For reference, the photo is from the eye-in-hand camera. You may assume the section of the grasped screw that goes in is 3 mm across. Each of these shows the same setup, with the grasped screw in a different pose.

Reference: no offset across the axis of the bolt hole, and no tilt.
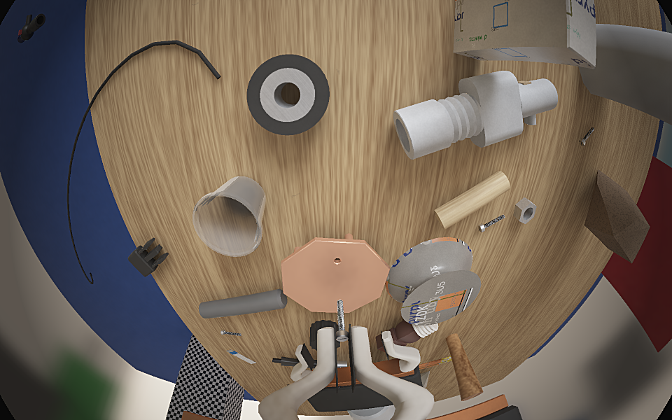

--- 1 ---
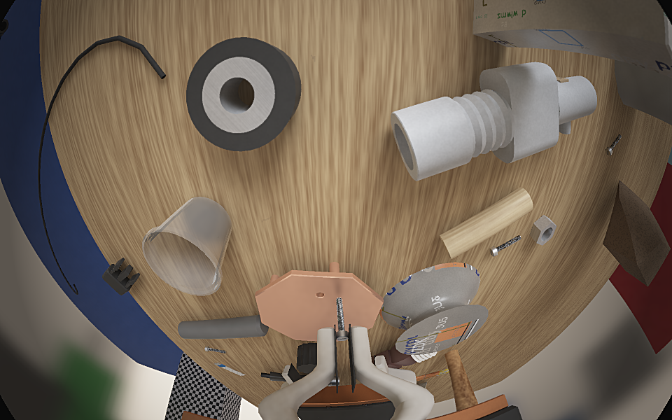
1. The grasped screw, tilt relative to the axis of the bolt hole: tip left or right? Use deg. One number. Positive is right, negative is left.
-1
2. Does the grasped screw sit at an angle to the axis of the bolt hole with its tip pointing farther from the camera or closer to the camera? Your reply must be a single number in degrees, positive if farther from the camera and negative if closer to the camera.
-4
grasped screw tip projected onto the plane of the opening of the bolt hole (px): x=338, y=296

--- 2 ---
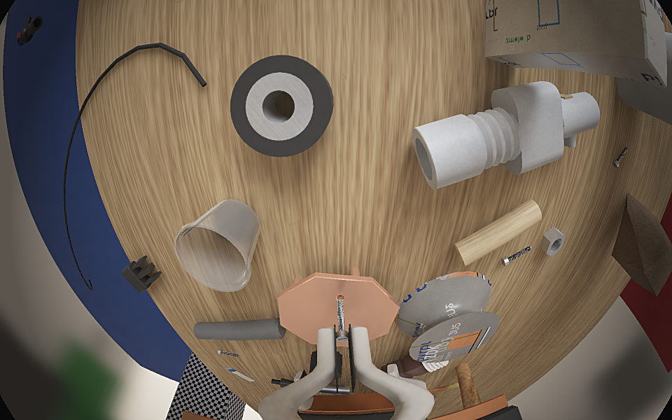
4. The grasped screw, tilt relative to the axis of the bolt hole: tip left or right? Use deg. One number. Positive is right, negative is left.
-4
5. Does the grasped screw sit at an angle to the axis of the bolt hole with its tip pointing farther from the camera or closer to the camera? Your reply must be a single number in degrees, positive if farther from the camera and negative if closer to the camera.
-2
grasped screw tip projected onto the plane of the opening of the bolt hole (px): x=340, y=295

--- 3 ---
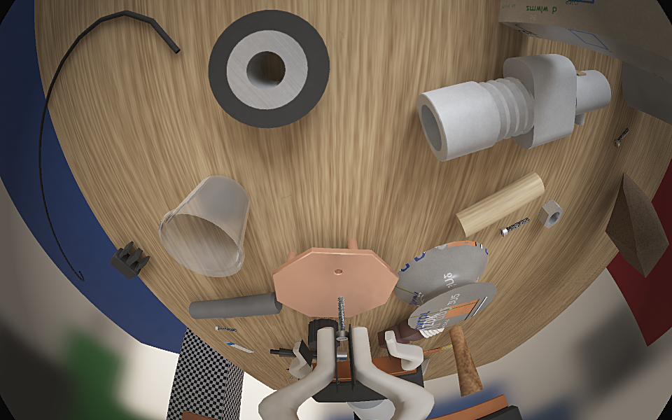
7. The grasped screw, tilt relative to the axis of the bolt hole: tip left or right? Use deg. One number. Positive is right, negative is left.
1
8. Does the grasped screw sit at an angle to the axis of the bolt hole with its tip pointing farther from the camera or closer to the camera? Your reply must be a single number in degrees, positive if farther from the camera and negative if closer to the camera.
0
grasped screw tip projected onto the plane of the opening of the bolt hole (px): x=339, y=279

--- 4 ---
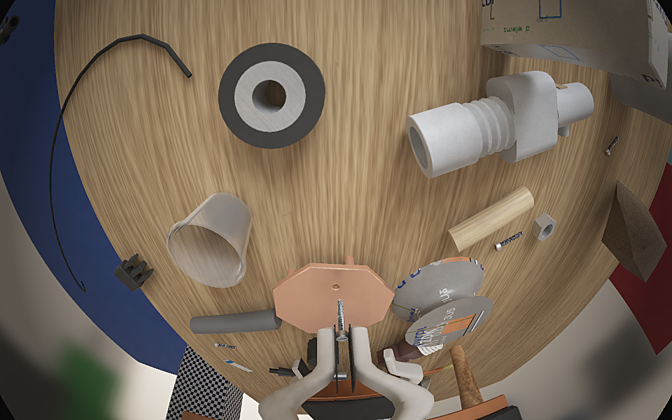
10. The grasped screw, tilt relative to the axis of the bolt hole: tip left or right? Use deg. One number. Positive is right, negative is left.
-1
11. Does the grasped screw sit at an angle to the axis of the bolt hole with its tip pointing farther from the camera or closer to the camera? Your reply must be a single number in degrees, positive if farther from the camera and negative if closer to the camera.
2
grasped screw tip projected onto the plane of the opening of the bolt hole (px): x=339, y=288

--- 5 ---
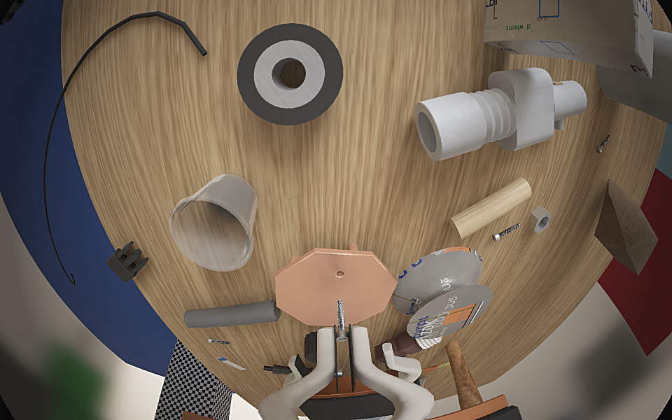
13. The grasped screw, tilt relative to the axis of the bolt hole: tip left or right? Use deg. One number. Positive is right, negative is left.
1
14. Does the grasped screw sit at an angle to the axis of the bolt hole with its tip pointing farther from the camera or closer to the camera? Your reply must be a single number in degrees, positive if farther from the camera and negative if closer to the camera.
2
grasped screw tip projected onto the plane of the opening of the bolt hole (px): x=338, y=283

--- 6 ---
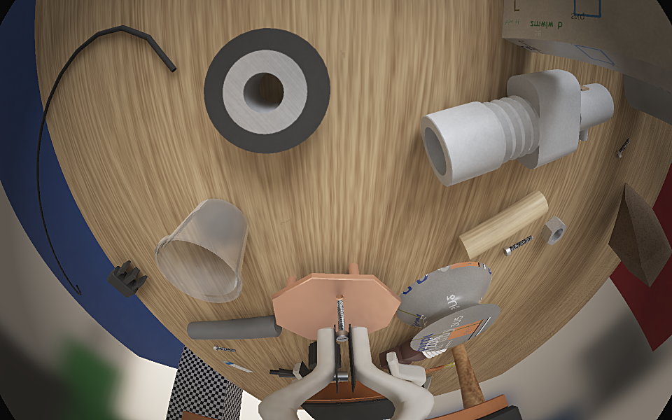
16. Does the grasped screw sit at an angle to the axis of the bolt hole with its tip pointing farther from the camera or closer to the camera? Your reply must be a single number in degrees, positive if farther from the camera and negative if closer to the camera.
5
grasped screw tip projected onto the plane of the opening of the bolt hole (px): x=339, y=300

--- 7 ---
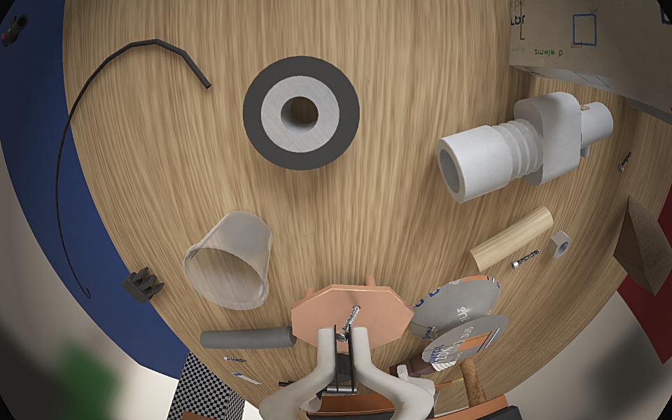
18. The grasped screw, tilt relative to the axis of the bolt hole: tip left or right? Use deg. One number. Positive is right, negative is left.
22
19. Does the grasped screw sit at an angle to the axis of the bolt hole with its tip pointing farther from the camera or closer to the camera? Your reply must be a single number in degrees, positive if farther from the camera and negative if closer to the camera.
14
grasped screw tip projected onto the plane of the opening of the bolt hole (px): x=356, y=306
